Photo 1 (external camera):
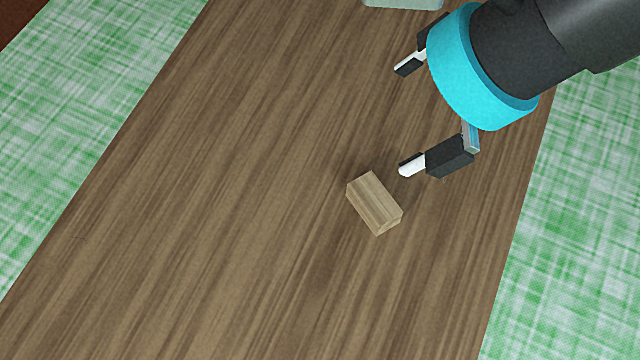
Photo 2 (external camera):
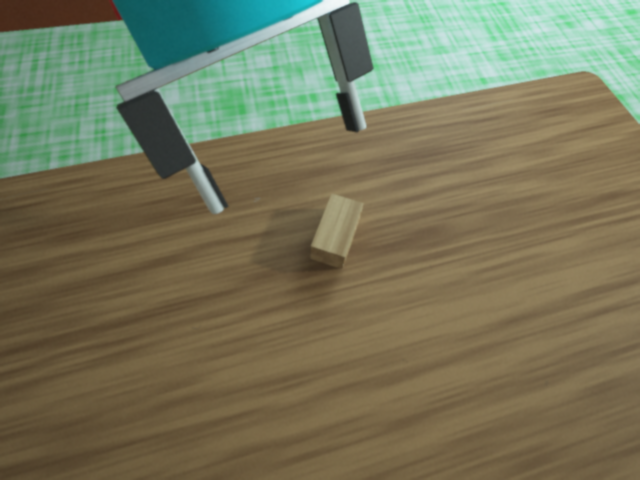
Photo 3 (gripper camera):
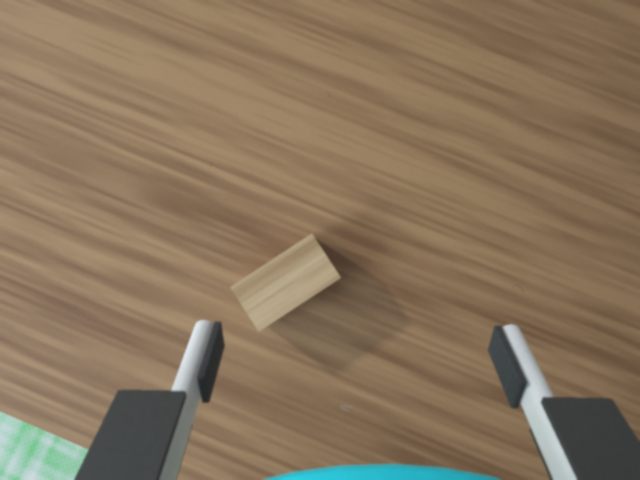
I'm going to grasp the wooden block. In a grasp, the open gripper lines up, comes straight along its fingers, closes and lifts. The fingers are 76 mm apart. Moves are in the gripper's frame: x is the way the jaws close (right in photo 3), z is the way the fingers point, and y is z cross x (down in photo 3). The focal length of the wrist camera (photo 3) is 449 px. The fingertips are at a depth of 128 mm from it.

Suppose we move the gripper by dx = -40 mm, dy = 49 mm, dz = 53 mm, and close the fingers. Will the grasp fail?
Yes.

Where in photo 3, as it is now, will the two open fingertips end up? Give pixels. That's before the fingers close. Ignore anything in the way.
(170, 327) and (340, 330)

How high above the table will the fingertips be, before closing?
20 mm
